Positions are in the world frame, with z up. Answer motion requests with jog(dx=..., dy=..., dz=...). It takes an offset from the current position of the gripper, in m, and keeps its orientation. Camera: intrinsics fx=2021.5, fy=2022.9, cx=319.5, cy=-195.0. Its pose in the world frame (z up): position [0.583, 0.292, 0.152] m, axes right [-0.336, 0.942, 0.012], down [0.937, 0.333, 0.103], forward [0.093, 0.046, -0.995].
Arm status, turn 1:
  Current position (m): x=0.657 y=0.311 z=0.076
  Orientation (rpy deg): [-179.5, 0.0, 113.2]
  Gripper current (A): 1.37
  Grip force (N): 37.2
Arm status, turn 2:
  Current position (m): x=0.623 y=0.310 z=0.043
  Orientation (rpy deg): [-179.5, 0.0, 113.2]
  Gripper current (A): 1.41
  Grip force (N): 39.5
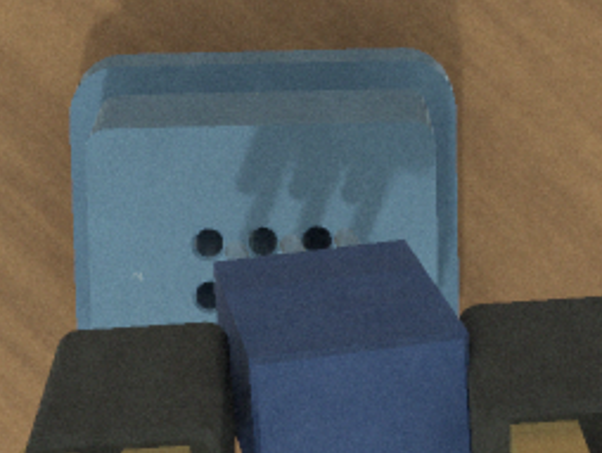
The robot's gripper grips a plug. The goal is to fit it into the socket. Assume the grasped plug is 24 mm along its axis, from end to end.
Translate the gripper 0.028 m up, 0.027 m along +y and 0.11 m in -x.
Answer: jog(dx=-0.110, dy=0.027, dz=0.028)
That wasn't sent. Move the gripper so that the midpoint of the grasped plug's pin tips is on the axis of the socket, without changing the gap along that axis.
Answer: jog(dx=0.001, dy=-0.001, dz=0.000)
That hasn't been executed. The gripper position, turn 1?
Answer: x=0.657 y=0.311 z=0.076
